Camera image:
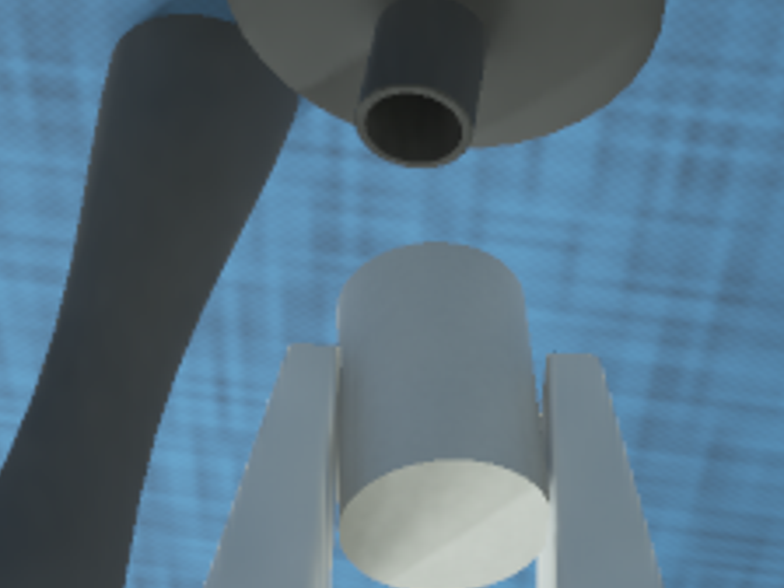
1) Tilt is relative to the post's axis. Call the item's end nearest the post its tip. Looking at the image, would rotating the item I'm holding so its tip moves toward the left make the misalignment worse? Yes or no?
Yes
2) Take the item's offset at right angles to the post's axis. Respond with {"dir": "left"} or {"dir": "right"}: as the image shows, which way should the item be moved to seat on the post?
{"dir": "left"}
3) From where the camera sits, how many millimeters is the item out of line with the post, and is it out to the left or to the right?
4 mm, to the right
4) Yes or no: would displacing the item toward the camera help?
No
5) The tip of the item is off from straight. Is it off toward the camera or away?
away
